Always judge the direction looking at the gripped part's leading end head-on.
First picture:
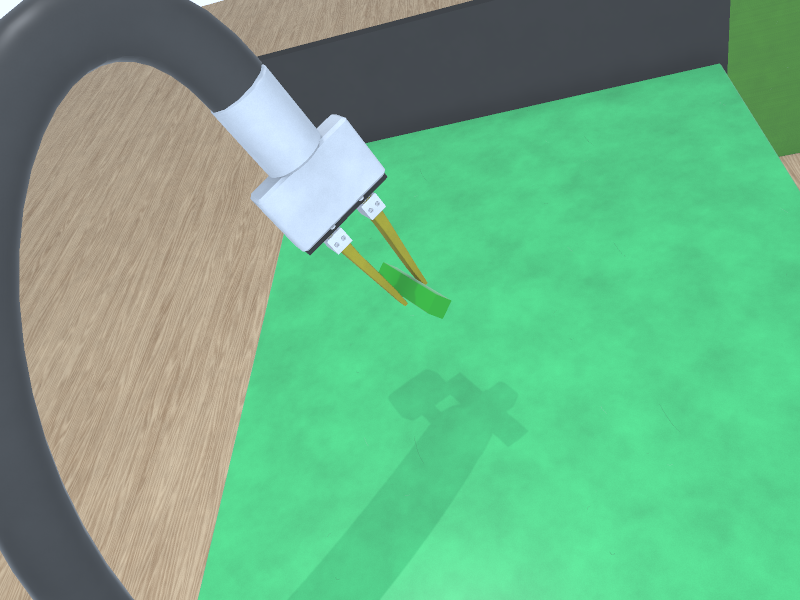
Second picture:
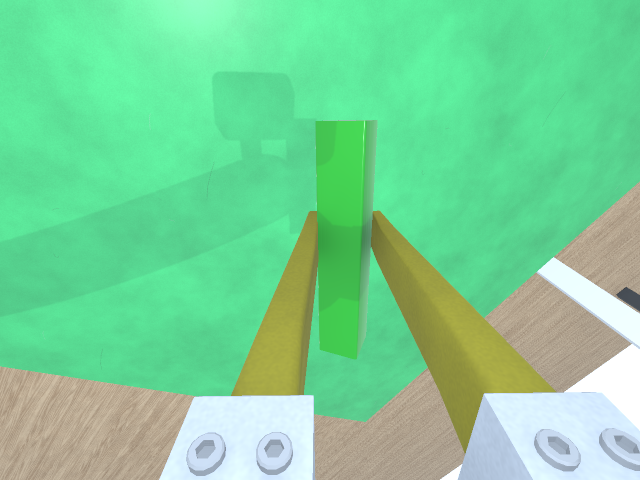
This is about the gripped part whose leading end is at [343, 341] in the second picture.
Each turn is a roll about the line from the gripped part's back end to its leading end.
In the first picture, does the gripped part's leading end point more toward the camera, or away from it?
Toward
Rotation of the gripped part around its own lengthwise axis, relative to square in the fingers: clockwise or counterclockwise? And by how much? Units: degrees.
Counterclockwise, 22.5 deg
